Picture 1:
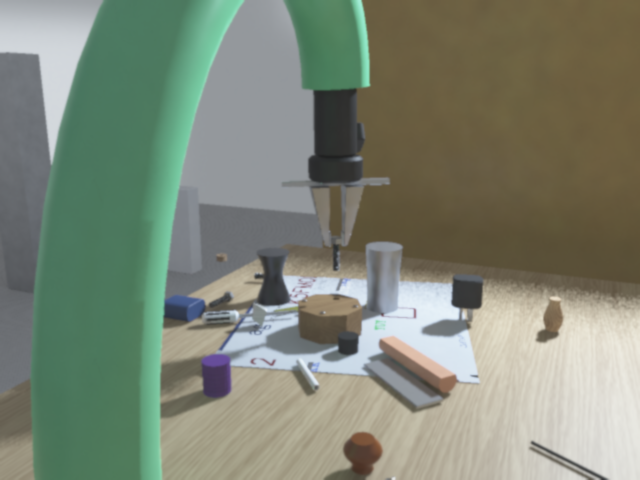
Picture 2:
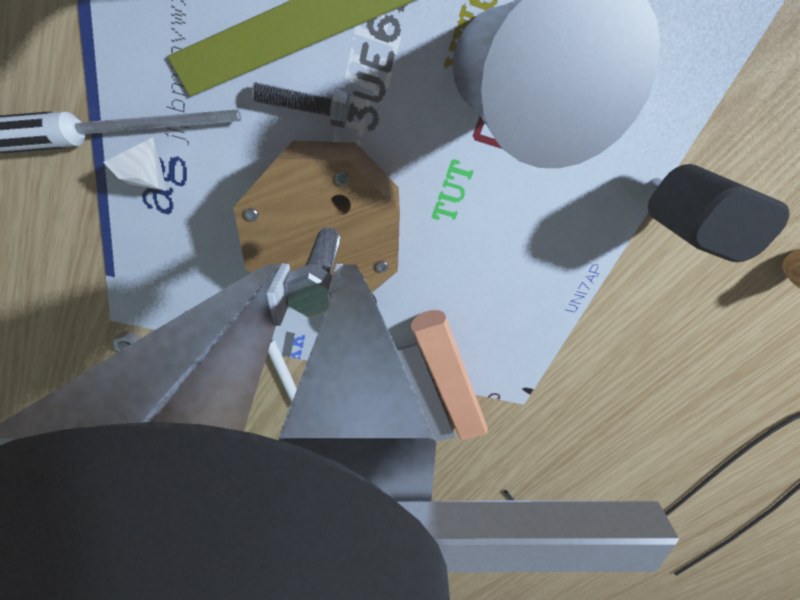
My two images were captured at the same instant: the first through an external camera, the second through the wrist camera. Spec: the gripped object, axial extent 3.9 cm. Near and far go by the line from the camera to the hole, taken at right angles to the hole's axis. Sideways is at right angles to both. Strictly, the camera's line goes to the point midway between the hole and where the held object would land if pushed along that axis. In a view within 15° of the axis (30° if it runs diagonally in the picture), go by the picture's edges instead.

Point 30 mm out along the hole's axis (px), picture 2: [331, 234]
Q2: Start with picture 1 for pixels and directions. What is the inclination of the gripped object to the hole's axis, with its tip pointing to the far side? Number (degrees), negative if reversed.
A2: 0
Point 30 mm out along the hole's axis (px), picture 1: [336, 274]
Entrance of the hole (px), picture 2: [340, 204]
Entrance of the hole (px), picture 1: [336, 298]
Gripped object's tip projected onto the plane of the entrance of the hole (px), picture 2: [339, 203]
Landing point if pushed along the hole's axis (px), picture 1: [335, 298]
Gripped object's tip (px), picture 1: [336, 270]
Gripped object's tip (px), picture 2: [328, 237]
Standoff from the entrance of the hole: 34 mm
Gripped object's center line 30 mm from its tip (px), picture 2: [314, 280]
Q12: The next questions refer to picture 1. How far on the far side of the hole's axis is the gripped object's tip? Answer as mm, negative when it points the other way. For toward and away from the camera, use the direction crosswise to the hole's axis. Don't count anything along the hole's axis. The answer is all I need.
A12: 1
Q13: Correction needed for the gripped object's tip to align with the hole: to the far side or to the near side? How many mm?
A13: Near side, 1 mm
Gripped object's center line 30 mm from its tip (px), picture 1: [335, 245]
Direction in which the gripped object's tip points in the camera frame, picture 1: [0.01, 0.97, 0.25]
